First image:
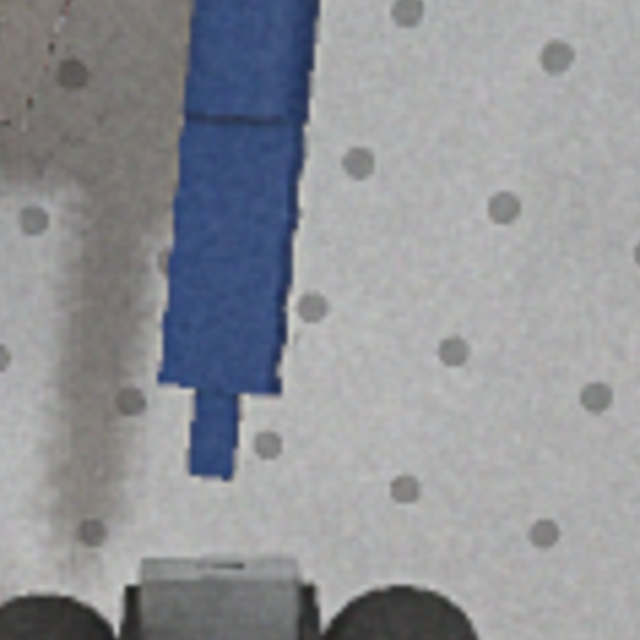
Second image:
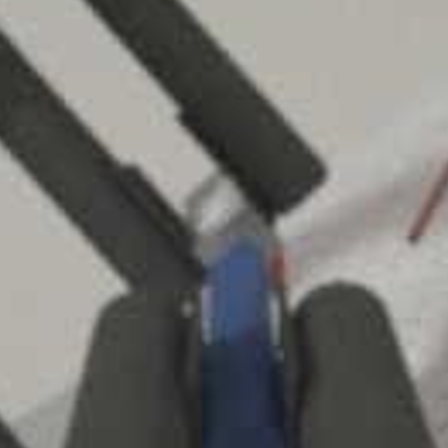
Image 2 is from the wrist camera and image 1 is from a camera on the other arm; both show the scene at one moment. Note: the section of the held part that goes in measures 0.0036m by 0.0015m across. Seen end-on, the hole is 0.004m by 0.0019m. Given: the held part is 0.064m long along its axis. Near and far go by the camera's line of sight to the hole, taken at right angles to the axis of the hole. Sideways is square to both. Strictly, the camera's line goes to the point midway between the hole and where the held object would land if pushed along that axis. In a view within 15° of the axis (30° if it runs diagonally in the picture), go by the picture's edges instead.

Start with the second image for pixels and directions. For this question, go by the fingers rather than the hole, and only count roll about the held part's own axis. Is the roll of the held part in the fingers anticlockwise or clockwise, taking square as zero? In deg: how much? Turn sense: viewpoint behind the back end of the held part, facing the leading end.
Unclear from this view: probably between 7 degrees clockwise and 31 degrees anticlockwise. A closer look or another angle would help.
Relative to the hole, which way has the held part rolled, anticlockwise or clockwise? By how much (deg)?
Can't tell exactly from this view: probably between 29 degrees clockwise and 9 degrees anticlockwise. A closer look or another angle would help.
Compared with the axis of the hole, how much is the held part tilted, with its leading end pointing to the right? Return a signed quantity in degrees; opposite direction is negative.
+6
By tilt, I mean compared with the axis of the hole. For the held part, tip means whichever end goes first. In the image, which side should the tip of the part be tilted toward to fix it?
Left
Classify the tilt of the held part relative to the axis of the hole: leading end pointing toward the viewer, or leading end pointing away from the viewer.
Toward
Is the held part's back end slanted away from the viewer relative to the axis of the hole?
Yes
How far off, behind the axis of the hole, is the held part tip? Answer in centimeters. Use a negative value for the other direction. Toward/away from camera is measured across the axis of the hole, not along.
-0.25
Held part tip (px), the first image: [209, 477]
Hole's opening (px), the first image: [219, 566]
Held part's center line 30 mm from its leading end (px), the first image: [251, 54]
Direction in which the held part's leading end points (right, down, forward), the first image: [-0.09, 0.99, 0.15]
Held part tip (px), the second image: [236, 247]
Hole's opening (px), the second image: [239, 249]
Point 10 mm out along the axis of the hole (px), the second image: [246, 265]
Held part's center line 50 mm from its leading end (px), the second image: [243, 395]
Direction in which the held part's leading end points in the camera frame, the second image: [0.04, -0.34, 0.94]
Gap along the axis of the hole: 0.70 cm
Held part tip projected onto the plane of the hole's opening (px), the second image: [232, 236]
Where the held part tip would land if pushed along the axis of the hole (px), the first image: [212, 572]
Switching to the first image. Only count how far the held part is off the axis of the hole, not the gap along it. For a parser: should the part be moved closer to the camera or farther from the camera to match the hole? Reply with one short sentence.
It should be moved farther from the camera.
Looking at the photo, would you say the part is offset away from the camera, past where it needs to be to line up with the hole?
No
